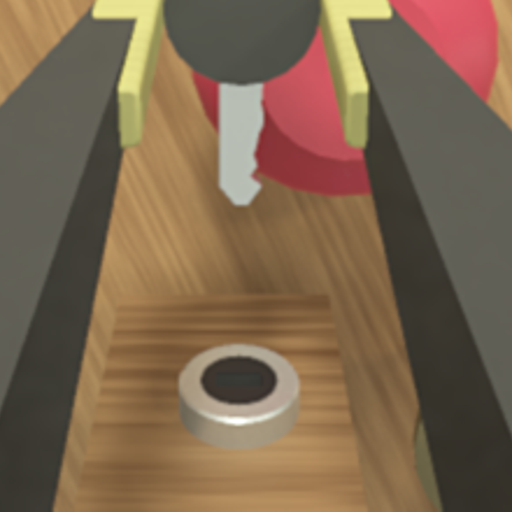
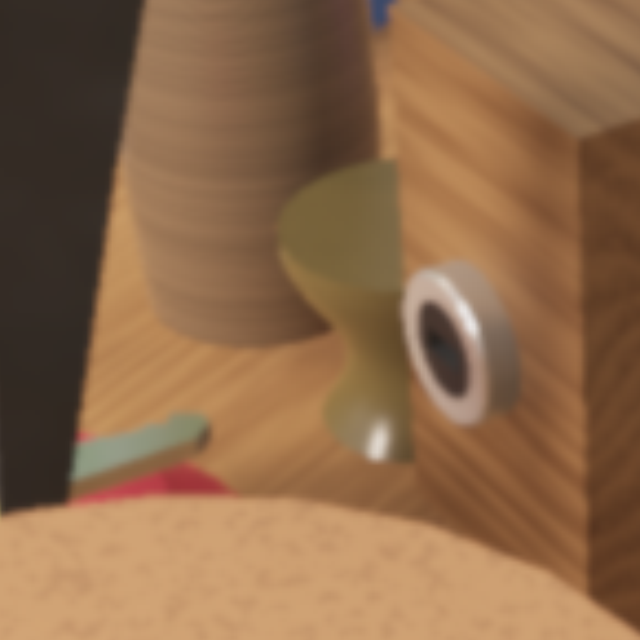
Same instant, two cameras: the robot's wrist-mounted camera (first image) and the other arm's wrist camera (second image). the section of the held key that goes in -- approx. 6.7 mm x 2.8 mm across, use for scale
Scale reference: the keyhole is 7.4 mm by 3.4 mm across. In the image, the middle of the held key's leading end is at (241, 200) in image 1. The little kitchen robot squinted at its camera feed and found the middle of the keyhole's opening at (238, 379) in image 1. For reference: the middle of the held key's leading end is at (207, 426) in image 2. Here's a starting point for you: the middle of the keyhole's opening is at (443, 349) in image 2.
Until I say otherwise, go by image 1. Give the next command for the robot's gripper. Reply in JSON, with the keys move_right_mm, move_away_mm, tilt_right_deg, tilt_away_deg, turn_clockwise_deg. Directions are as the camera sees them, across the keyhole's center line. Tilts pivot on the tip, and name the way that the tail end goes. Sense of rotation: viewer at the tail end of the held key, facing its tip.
{"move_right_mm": -0.4, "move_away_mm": 0.6, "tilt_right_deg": 0, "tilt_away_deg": 0, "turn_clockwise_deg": 0}
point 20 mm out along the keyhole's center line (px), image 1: (239, 267)
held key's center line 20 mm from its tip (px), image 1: (241, 78)
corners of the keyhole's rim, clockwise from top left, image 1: (216, 373), (261, 373), (261, 386), (216, 386)
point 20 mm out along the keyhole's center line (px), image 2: (297, 400)
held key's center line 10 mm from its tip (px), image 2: (129, 453)
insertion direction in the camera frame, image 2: [0.88, -0.27, 0.40]
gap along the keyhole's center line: 32 mm
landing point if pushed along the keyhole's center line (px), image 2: (441, 344)
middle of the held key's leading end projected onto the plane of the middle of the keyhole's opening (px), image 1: (241, 381)
